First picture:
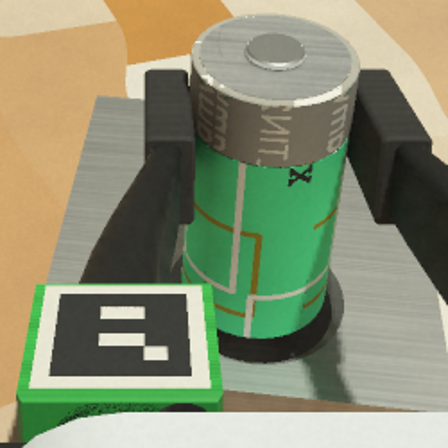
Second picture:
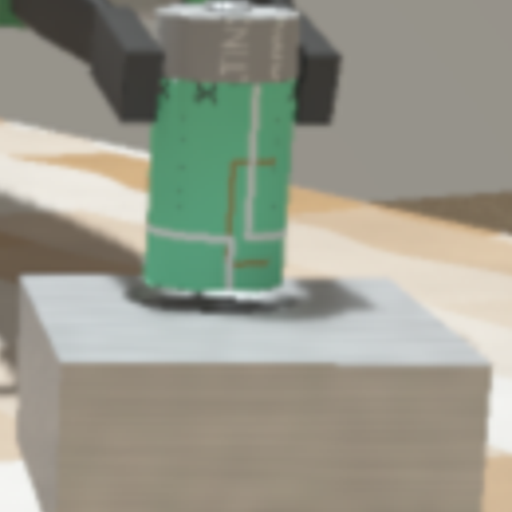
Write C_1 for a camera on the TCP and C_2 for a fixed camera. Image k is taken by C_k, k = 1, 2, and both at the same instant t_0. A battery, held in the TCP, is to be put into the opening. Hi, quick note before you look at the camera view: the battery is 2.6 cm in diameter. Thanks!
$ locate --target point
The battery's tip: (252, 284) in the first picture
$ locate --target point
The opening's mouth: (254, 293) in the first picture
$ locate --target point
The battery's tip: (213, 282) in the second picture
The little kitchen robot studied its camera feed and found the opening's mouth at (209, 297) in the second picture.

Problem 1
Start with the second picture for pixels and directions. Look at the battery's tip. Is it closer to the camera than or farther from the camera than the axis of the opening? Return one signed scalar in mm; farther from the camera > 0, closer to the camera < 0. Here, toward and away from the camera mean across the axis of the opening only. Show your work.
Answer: The second picture: tip at (213, 282), opening at (209, 297)
The first picture: tip at (252, 284), opening at (254, 293)
Let g be the gap along the axis, d the offset away from the second picture's camera, and s the offset to the right in the second picture
s ≈ 0.5 mm
In the second picture it looks 2.9 mm out along the axis: 0.98 g + 0.18 d = 2.9
In the first picture it looks 1.6 mm out along the axis: 0.69 g - 0.72 d + 0.08 s = 1.6
Solving: g = 2.9 mm, d = 0.6 mm
Answer: 0.6
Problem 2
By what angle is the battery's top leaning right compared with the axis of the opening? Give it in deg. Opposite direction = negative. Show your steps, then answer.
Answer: Tip at (213, 282)
50 mm back along its center line: (228, 10)
If it were straight, that would be at (225, 10)
The difference has a component of 2.1 px right
At about 5.55 px/mm, that's 2.1 / 5.55 = 0.4 mm
Its top leans asin(0.4 / 50) = 0° that way
Answer: 0
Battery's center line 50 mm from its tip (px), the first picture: (275, 55)
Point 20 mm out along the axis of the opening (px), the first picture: (263, 212)
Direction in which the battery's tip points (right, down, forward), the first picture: [-0.01, 0.83, 0.56]
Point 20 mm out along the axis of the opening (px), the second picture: (214, 191)
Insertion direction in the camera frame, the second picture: [-0.01, 0.96, 0.27]
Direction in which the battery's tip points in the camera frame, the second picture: [-0.02, 0.96, 0.27]
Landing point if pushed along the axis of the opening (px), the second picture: (212, 297)
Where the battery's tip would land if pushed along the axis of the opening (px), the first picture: (251, 295)
